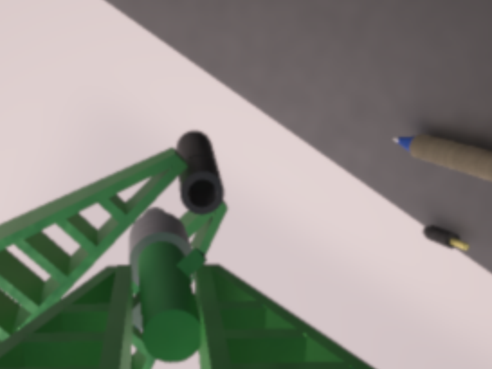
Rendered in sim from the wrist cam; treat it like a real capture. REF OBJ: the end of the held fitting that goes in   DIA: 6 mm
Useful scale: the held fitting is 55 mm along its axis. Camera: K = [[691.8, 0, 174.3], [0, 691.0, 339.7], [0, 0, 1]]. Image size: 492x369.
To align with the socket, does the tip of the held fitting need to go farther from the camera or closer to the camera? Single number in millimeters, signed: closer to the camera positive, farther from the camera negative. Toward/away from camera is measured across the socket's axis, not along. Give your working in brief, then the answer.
Tip at (155, 219), socket at (202, 193)
Gap along the axis ≈ 9.8 mm
Pushed straight in, it lands at (155, 205)
Its miss has a component of 7.7 px farther from the camera
Scale that way ≈ 4.14 px/mm
Offset = 7.7 / 4.14 = 1.9 mm
So: 1.9
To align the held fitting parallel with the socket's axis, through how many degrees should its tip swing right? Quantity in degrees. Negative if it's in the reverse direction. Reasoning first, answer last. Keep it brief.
Tip at (155, 219)
50 mm back along its center line: (170, 321)
If it were straight, that would be at (154, 327)
The difference has a component of 16.7 px right
At about 6.27 px/mm, that's 16.7 / 6.27 = 2.7 mm
Its tail end leans asin(2.7 / 50) = 3° that way, so its tip points left
So: 3
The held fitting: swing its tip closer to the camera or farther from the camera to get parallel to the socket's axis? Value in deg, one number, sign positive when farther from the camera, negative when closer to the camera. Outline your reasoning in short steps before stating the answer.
If it were straight, the held fitting would be seen about 20° from end-on
It's seen about 19° from end-on
Its tail end leans 20 - 19 = 1° closer to the camera, so its tip points farther from the camera
So: -1
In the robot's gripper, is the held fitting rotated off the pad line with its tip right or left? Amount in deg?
3° left
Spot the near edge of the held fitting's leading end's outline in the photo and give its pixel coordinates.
(153, 206)
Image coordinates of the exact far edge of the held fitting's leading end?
(156, 232)
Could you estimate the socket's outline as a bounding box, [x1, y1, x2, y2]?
[187, 179, 216, 207]
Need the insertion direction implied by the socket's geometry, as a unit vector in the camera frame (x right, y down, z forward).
[-0.02, -0.50, 0.87]
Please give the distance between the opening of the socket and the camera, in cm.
16.5 cm
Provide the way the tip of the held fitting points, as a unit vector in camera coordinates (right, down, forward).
[-0.07, -0.48, 0.88]
